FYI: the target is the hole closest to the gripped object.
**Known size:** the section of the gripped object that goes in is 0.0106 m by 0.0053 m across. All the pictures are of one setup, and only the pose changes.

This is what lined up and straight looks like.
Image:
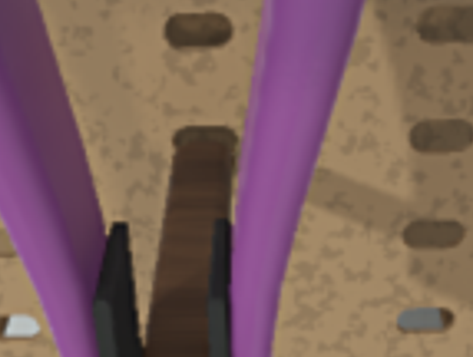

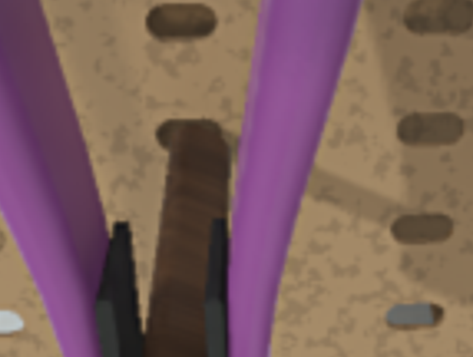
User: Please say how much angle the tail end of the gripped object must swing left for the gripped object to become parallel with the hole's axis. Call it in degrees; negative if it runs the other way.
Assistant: 0

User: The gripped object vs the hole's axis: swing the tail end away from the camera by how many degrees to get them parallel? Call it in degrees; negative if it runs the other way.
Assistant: -1

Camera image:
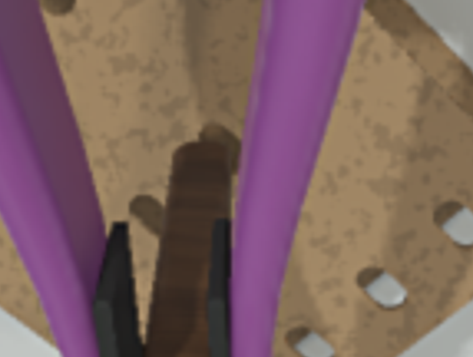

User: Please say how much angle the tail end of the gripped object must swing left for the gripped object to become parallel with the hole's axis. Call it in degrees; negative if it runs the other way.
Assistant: 2

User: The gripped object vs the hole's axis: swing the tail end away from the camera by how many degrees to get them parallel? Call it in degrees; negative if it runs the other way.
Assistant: -1

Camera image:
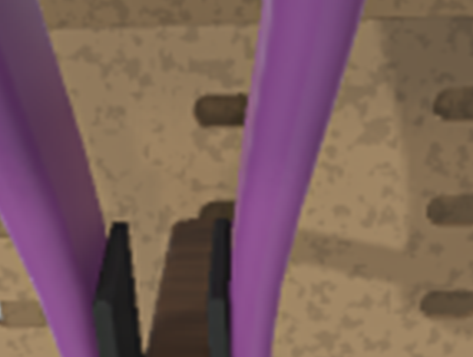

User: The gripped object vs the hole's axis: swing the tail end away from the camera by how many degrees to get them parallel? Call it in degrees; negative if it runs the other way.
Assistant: 8

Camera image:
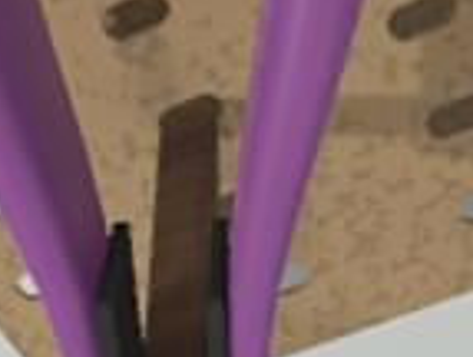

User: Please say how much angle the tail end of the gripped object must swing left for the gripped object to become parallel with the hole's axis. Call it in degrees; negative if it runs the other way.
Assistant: 0

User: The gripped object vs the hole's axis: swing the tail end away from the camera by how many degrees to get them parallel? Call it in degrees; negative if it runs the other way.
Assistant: 0

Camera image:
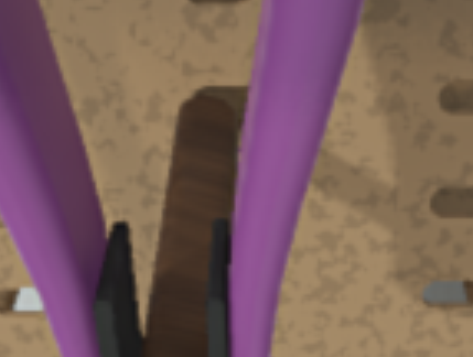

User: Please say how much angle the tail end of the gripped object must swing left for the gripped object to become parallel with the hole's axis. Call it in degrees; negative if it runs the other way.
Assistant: -1

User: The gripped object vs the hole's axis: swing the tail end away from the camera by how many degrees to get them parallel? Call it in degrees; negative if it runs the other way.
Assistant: -7

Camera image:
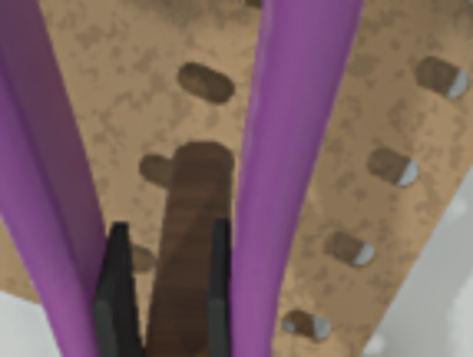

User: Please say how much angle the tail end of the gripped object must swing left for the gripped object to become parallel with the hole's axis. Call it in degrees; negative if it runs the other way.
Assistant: -4

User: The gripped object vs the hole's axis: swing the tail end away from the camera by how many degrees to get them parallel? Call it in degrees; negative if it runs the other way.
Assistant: -8

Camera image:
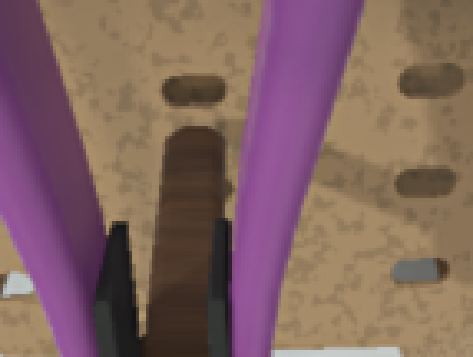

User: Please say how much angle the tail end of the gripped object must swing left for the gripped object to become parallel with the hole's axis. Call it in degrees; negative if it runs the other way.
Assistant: 1

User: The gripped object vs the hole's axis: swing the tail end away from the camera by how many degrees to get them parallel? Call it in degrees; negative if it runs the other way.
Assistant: -2
